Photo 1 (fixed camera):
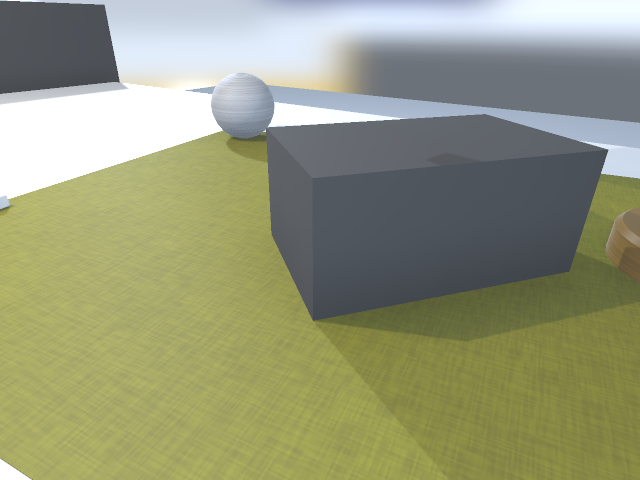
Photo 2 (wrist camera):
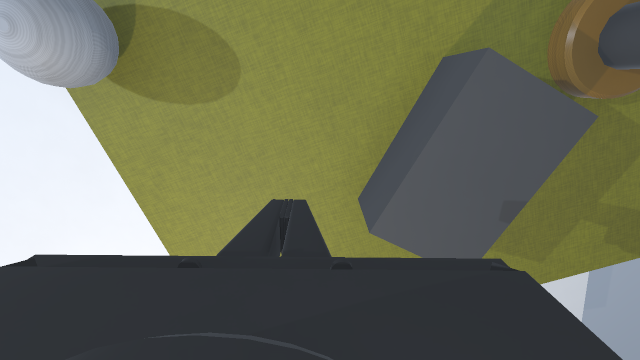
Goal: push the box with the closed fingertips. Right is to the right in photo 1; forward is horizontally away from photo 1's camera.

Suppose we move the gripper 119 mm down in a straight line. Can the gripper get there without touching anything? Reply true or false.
true
